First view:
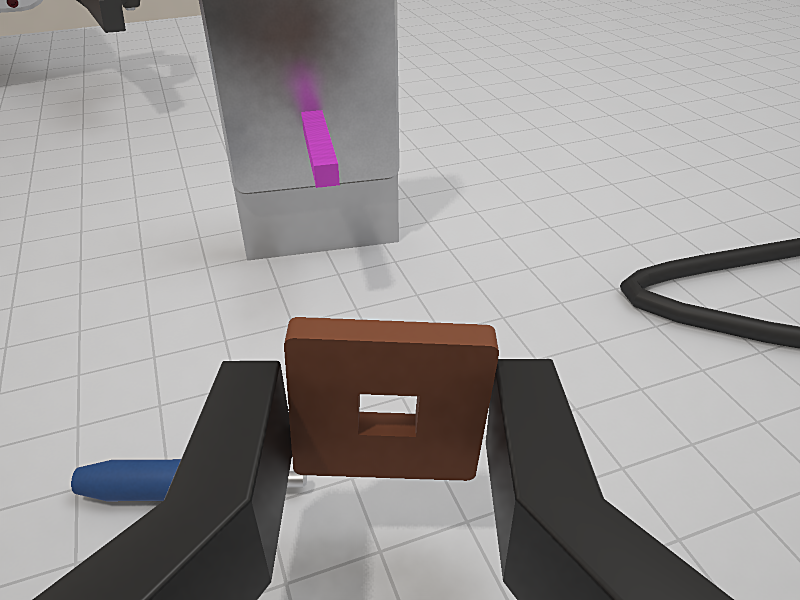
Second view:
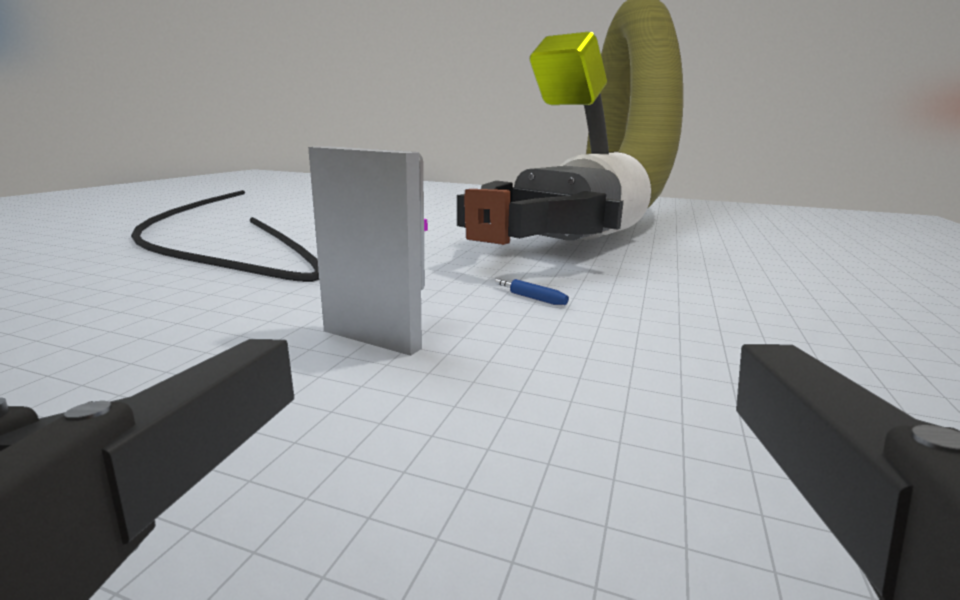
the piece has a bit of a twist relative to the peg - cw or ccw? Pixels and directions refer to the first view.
cw
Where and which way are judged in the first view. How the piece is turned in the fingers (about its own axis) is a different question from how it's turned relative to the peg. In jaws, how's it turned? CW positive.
+4°
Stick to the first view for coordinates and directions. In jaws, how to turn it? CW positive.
-4°
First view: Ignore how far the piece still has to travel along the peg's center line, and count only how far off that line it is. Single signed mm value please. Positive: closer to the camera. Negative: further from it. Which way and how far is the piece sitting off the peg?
-7.1
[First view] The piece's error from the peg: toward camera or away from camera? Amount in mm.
Away from camera, 7.1 mm.
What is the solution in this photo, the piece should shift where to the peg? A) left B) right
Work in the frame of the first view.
A
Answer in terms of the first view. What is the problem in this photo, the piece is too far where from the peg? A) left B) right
B
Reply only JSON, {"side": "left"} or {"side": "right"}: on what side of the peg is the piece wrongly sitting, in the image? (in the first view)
{"side": "right"}
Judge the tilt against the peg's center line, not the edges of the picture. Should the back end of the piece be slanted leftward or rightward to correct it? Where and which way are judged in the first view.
It should be slanted rightward.
